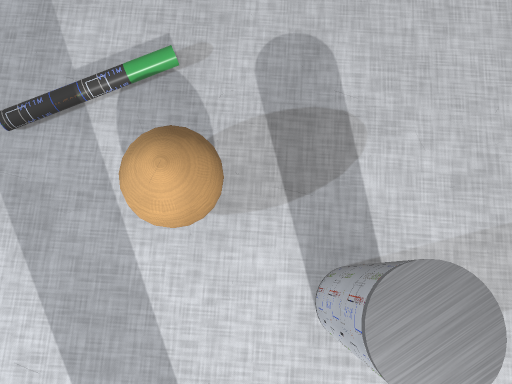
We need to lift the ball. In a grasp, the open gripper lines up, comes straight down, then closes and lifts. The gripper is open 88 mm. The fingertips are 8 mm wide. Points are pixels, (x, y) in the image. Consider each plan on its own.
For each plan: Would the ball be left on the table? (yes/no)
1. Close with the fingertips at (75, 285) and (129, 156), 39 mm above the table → yes
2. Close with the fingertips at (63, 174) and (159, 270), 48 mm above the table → yes
